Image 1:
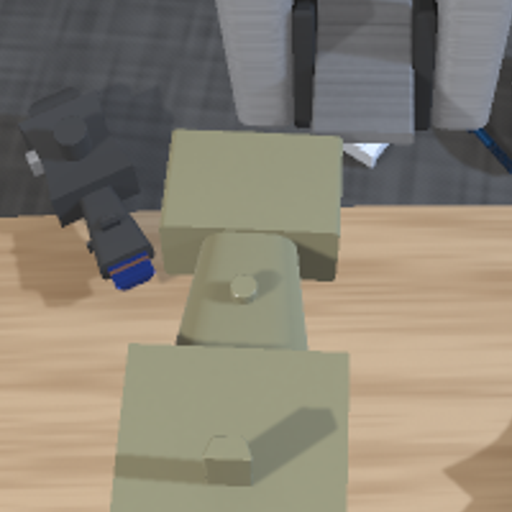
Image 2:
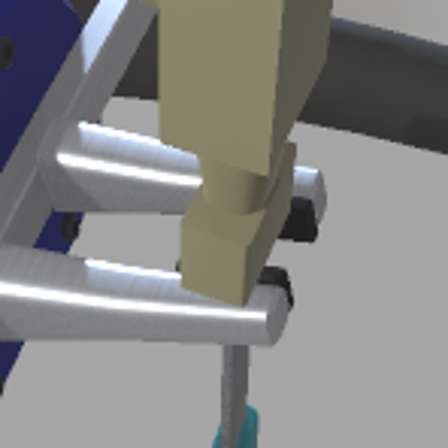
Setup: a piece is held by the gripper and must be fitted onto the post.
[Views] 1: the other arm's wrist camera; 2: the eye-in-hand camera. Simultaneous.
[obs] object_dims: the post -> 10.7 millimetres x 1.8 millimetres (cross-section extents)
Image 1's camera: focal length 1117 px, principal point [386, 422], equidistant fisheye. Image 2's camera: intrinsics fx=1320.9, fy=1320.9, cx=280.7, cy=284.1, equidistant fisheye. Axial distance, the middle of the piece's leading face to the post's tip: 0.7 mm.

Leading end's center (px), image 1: [257, 156]
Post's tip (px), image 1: [362, 137]
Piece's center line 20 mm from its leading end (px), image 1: [244, 319]
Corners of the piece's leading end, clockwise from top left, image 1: [172, 127], [343, 134], [338, 185], [177, 178]
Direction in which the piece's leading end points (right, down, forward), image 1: [0.00, -0.91, 0.42]
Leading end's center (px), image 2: [236, 247]
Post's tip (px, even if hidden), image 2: [243, 185]
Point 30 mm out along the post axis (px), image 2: [250, 15]
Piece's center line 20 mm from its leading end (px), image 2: [243, 140]
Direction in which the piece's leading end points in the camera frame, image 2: [-0.06, 0.60, 0.80]
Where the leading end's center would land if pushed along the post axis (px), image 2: [236, 251]
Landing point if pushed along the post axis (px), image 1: [257, 151]
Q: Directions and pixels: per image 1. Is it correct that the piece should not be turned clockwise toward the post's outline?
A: Yes
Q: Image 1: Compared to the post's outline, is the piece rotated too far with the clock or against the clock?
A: with
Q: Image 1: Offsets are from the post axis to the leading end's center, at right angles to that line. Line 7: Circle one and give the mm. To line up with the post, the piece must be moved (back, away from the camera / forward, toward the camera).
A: Forward, toward the camera, 3.1 mm
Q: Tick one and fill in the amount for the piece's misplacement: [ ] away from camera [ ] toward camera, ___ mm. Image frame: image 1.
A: Away from camera, 3.1 mm
